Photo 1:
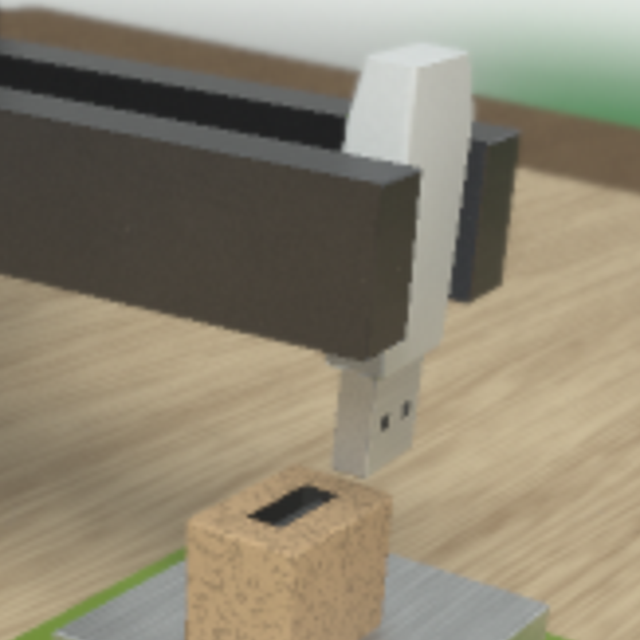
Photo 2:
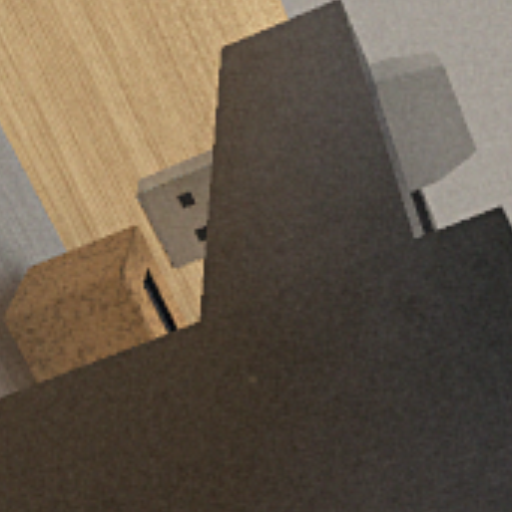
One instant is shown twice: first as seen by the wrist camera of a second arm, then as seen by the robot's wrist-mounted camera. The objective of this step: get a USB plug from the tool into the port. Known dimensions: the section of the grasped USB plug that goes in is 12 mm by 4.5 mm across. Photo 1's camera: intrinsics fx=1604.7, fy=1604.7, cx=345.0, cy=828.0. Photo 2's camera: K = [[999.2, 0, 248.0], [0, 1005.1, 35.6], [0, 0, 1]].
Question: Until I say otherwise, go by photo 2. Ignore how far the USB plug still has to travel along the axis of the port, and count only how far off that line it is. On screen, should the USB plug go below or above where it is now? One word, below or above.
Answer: below
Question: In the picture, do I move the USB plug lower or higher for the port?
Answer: Move it lower in the picture.
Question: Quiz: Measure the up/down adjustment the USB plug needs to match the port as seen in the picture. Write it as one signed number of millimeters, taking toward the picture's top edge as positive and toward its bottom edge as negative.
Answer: -11.2 mm
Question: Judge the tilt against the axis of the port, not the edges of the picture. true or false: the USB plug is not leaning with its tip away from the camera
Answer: true
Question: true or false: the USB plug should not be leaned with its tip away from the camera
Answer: false
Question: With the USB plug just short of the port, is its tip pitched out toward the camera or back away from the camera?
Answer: Out toward the camera
